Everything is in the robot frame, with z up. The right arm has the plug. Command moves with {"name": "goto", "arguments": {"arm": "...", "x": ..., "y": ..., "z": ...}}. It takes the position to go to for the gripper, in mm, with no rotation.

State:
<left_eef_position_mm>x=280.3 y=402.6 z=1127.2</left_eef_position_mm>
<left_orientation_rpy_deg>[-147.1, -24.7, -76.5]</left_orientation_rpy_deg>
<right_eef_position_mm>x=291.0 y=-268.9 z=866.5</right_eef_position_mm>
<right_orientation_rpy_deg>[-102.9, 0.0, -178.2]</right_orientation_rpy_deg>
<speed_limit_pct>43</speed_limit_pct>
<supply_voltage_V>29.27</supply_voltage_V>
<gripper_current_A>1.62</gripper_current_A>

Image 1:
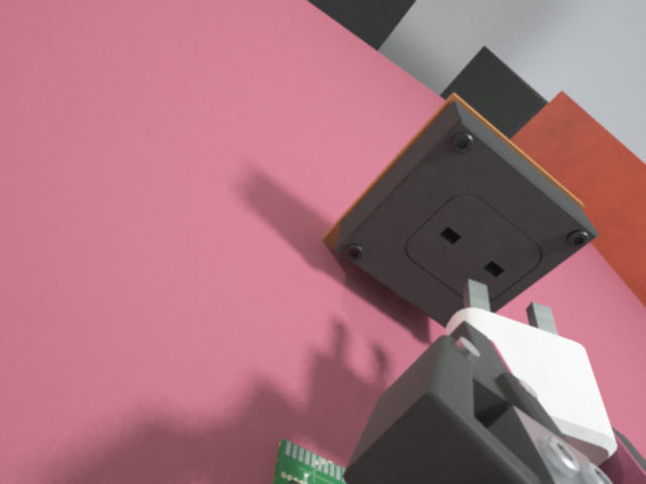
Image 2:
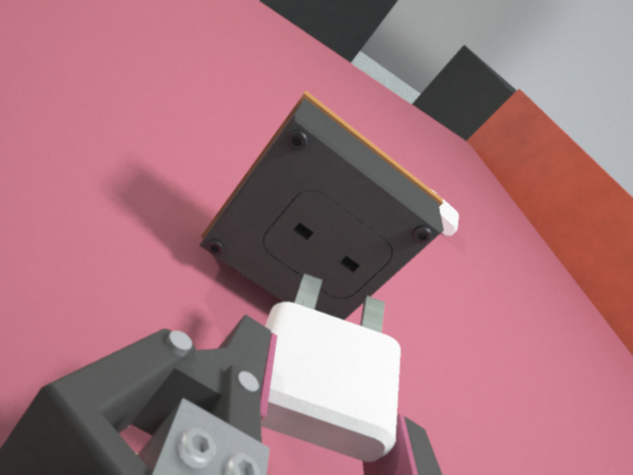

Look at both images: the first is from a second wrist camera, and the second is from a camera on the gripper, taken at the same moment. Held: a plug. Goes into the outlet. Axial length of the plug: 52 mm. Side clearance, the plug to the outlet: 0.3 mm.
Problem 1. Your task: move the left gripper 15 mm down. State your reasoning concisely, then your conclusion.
Now at x=280.3 y=402.6 z=1127.2
Move by x=0.0 y=0.0 z=-15.0
x: 280.3 + 0.0 = 280.3
y: 402.6 + 0.0 = 402.6
z: 1127.2 - 15.0 = 1112.2
Answer: {"name": "goto", "arguments": {"arm": "left", "x": 280.3, "y": 402.6, "z": 1112.2}}
